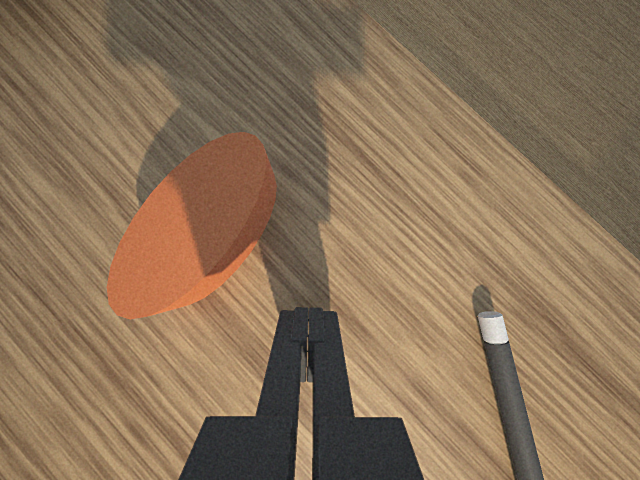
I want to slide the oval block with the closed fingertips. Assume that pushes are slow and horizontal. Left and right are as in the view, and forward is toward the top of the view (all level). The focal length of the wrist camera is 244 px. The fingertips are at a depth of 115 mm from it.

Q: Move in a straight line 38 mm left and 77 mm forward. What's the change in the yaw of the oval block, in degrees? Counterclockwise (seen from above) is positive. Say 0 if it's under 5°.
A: 40

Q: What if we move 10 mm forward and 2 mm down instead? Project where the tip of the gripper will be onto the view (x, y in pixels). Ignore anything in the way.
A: [308, 303]

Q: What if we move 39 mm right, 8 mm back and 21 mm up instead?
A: [407, 357]

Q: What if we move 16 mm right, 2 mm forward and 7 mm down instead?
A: [340, 317]

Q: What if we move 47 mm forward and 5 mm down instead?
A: [308, 230]

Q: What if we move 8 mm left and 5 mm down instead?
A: [292, 323]
